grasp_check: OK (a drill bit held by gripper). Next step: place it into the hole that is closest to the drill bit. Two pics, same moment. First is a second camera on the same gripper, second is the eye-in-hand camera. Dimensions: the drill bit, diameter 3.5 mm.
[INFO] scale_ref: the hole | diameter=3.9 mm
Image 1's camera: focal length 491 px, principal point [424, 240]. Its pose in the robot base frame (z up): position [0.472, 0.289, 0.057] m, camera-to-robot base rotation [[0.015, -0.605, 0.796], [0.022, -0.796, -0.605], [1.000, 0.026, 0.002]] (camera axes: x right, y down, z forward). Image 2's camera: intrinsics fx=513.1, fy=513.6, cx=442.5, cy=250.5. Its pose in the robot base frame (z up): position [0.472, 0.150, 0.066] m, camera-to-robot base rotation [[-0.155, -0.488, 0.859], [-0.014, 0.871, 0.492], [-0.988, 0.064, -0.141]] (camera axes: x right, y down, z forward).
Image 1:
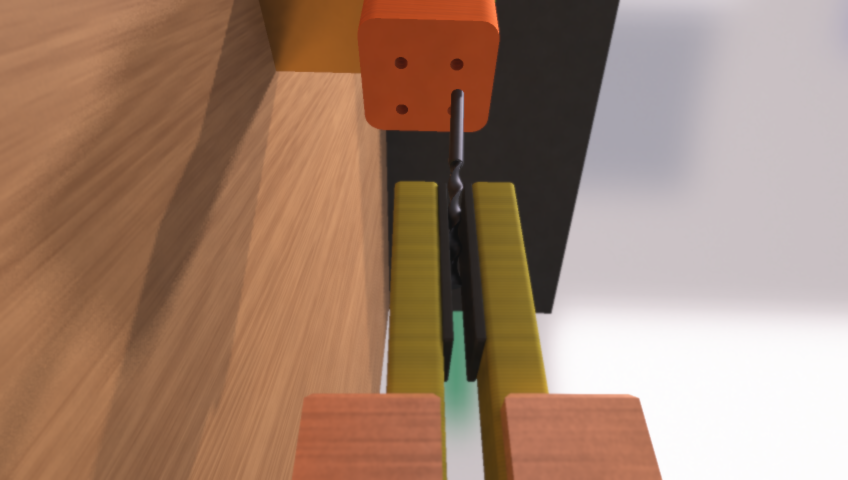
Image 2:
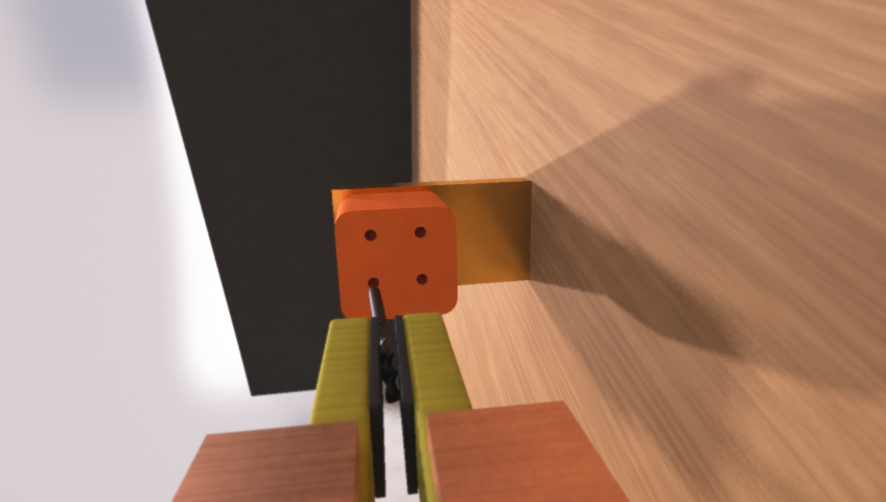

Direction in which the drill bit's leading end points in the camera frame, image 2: [-0.19, -0.25, 0.95]
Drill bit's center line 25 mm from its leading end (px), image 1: [456, 155]
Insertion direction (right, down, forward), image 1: [0.02, -0.78, 0.62]
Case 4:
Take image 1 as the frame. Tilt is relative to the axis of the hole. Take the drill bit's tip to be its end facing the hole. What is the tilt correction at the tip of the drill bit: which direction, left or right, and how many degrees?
Left, 2°
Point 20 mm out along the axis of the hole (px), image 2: [375, 304]
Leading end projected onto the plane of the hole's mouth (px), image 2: [373, 279]
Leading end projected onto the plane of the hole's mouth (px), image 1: [456, 68]
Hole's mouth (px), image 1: [456, 64]
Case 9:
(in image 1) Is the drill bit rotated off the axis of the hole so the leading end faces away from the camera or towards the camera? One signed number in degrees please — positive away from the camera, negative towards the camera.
0
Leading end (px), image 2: [374, 291]
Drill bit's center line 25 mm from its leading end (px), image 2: [380, 322]
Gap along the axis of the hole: 12.3 mm
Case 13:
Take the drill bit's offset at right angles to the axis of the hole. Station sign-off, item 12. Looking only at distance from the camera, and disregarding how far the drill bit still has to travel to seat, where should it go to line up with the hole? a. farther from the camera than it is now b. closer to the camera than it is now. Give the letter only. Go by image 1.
b
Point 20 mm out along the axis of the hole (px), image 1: [458, 107]
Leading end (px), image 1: [457, 93]
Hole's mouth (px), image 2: [373, 282]
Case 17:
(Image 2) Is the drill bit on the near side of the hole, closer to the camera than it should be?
Yes
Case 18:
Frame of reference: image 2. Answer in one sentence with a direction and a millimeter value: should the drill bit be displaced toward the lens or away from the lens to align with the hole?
It should be displaced 1.3 mm away from the lens.
